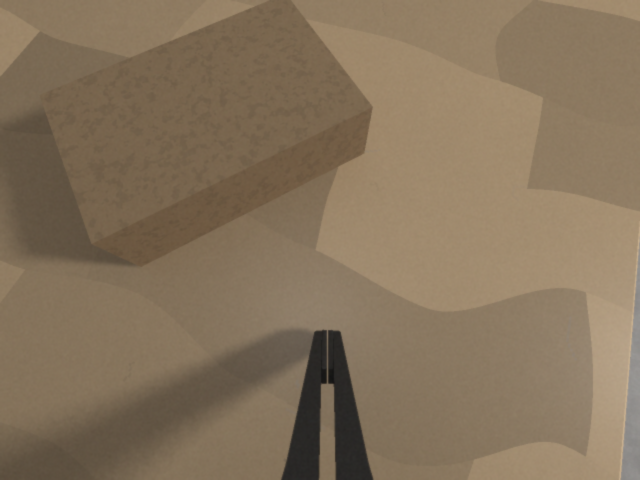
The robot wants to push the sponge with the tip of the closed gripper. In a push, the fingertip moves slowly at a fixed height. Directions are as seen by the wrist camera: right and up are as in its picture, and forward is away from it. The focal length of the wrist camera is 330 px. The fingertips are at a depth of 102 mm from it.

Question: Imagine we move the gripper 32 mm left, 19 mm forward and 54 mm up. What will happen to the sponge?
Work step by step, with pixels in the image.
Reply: The push goes from [327, 337] to [238, 175].
In the image, it goes mostly up.
The center of mass is at [215, 126]. Projected to the push's height, it's at [222, 141].
The push's line passes through the center of mass.
Pushing up, through the center of mass, slides it with almost no turn.
Answer: It slides along with almost no turn.
